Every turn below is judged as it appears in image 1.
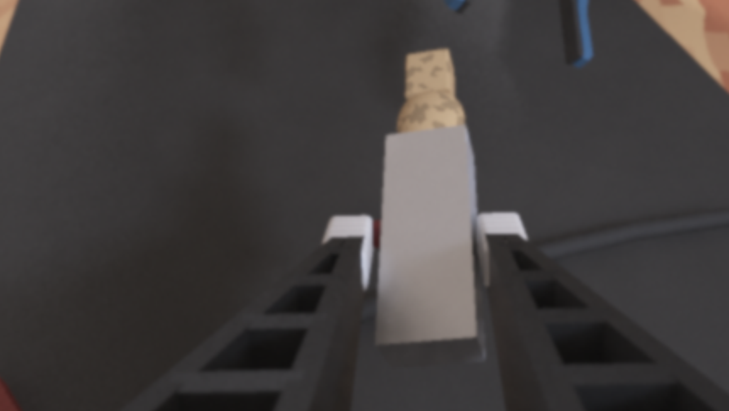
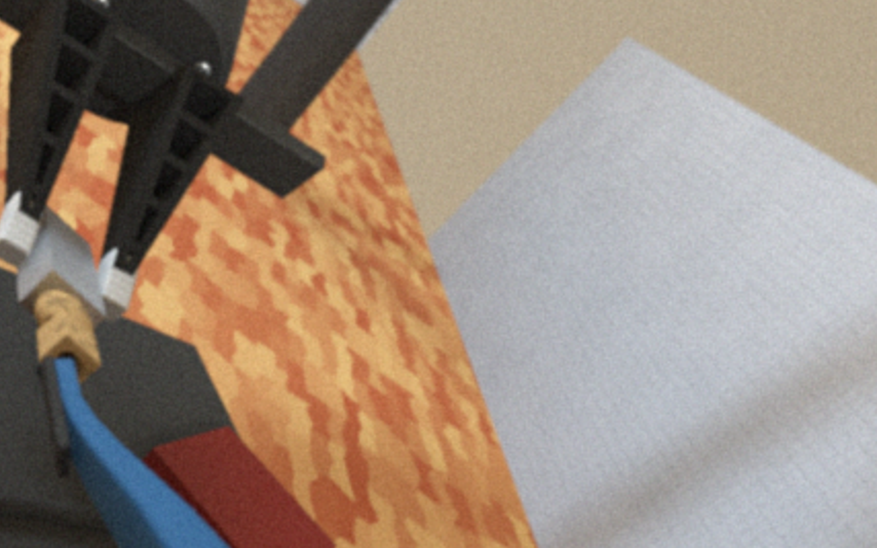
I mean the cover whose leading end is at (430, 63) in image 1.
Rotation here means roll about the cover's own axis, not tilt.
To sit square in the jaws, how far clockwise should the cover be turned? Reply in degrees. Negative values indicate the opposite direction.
+11
